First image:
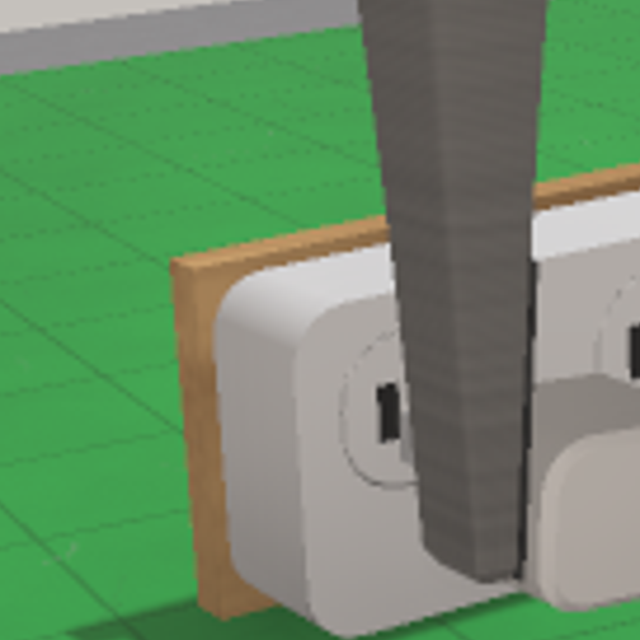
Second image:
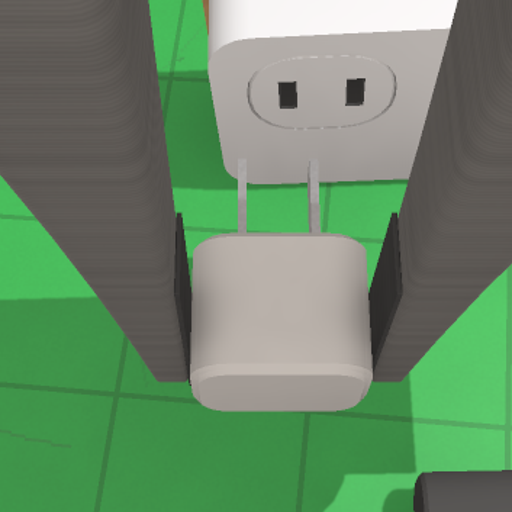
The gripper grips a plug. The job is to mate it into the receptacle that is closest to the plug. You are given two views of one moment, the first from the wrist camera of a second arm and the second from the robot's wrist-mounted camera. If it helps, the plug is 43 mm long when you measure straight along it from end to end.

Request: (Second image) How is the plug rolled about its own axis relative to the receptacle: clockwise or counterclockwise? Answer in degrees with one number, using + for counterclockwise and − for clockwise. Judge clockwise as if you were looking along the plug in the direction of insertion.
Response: -4.2

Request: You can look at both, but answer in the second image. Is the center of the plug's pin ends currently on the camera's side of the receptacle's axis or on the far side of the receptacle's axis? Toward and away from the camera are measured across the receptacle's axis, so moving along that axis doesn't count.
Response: Camera's side

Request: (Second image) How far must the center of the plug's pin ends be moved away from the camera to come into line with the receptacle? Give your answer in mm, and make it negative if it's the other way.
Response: 3
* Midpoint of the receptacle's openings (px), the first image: [428, 403]
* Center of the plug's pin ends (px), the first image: [445, 428]
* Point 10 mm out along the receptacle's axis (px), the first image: [468, 420]
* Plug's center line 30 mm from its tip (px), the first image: [582, 487]
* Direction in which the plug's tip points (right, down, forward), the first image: [-0.49, -0.36, 0.80]
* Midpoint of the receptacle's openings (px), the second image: [321, 94]
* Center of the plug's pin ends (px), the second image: [277, 167]
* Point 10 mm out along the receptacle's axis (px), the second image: [323, 138]
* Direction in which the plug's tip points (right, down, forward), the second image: [0.00, -0.93, 0.37]
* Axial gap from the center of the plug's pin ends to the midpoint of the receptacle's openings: 17 mm
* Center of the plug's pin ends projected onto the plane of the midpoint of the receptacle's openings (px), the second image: [276, 87]
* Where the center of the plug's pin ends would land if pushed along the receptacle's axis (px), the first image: [374, 397]

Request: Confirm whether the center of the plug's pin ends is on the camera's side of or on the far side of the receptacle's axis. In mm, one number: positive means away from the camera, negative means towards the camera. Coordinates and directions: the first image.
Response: -9

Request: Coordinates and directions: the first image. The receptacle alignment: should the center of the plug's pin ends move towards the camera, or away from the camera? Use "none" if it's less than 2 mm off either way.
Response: Away

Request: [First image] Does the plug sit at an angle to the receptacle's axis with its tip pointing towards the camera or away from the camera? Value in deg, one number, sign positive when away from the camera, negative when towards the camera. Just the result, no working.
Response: 0.0
